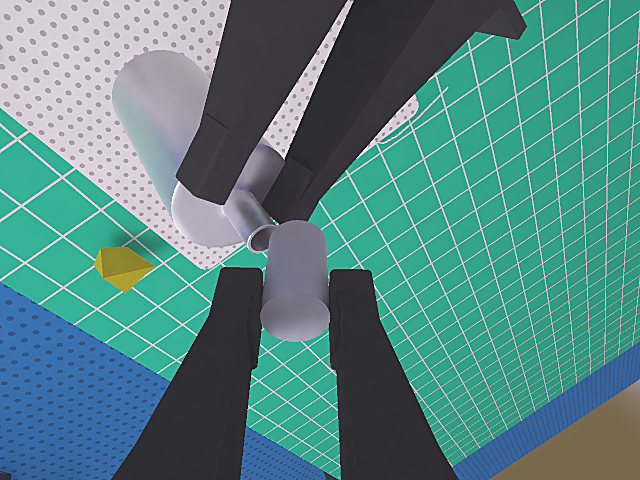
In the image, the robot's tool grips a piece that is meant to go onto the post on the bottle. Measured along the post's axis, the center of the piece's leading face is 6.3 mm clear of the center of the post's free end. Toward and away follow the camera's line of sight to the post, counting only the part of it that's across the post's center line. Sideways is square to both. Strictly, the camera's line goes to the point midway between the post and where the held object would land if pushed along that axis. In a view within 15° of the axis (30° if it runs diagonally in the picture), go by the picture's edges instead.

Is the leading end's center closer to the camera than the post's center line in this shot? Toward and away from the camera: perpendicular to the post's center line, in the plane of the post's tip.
No
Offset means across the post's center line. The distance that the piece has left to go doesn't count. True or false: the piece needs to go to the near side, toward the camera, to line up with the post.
True
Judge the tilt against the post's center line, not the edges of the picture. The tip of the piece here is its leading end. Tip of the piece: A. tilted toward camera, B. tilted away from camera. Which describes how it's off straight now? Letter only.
B
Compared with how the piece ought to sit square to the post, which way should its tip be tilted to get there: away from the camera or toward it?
Toward it
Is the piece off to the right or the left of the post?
It's off to the right.
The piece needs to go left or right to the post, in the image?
Left
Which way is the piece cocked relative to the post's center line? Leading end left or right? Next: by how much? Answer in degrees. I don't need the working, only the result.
Right, 23 degrees
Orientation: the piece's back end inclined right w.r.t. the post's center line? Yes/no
No
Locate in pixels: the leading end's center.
(297, 243)
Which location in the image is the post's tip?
(264, 239)
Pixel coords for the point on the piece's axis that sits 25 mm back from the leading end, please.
(295, 305)
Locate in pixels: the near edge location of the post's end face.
(256, 229)
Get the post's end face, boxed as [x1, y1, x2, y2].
[247, 224, 280, 253]
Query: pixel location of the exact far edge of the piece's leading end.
(308, 264)
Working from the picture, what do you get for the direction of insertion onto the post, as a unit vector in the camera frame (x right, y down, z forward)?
[-0.52, -0.61, 0.60]
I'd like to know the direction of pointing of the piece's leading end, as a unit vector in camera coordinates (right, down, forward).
[-0.02, -0.59, 0.81]
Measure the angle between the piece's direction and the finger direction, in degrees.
0 degrees
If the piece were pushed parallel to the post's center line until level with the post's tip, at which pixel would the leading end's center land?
(287, 230)
